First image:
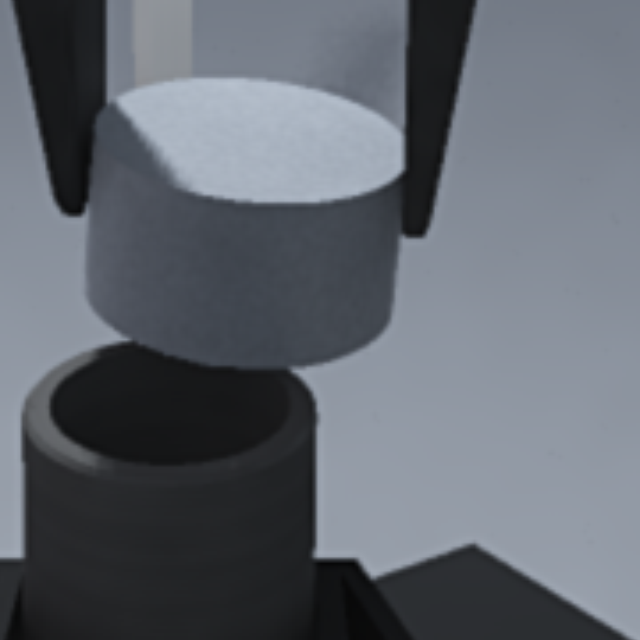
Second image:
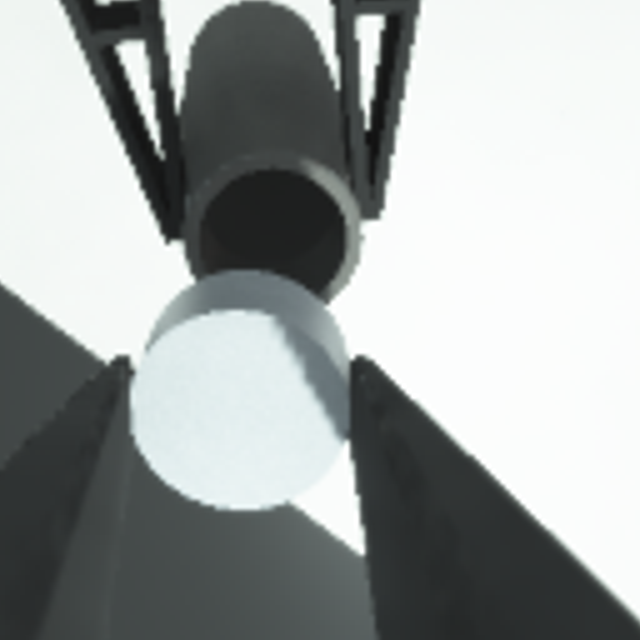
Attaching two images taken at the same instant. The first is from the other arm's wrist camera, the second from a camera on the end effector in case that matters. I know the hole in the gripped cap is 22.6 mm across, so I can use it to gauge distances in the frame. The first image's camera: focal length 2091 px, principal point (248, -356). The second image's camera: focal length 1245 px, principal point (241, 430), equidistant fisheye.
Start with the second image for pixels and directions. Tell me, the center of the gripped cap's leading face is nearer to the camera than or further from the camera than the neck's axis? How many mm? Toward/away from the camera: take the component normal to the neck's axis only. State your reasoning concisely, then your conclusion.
The second image: leading end at (247, 365), neck at (273, 240)
The first image: leading end at (237, 293), neck at (170, 402)
Let g be the gap along the axis, d the offset away from the second image's camera, and s the offset to the right in the second image
s ≈ -4.0 mm
In the second image it looks 15.0 mm out along the axis: 0.33 g + 0.94 d + 0.04 s = 15.0
In the first image it looks 8.2 mm out along the axis: 0.89 g + 0.46 d + 0.04 s = 8.2
Solving: g = 1.3 mm, d = 15.7 mm
Answer: further, 15.7 mm
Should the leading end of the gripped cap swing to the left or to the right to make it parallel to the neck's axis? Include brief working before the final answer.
Leading end at (247, 365)
10 mm back along its center line: (241, 401)
If it were straight, that would be at (248, 402)
The difference has a component of 7.0 px to the left
At about 8.65 px/mm, that's 7.0 / 8.65 = 0.8 mm
Its tail end leans asin(0.8 / 10) = 5° that way, so its leading end points to the right
Answer: left
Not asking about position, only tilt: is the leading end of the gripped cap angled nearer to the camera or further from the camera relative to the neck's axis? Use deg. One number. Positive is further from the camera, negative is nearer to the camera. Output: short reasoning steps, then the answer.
If it were straight, the gripped cap would be seen about 25° from end-on
It's seen about 24° from end-on
Its tail end leans 25 - 24 = 1° nearer to the camera, so its leading end points further from the camera
Answer: 1
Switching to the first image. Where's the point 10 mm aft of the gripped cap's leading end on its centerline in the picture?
(248, 176)
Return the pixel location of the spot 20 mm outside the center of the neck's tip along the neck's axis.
(171, 142)
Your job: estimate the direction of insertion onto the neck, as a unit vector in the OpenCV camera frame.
[-0.01, 0.99, 0.13]
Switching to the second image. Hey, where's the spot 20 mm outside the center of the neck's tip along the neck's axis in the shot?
(279, 303)
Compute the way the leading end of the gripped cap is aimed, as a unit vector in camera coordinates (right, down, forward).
[0.07, -0.45, 0.89]
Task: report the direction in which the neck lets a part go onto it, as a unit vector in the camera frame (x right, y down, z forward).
[-0.01, -0.47, 0.88]
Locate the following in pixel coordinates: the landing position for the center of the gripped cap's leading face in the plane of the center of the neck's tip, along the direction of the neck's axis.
(247, 361)
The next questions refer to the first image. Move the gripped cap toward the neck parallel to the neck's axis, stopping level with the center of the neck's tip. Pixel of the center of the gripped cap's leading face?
(237, 309)
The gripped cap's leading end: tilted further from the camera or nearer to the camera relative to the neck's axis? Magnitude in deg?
further, 1°
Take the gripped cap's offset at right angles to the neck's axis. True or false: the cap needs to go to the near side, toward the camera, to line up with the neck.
True
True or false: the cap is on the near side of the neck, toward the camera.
False
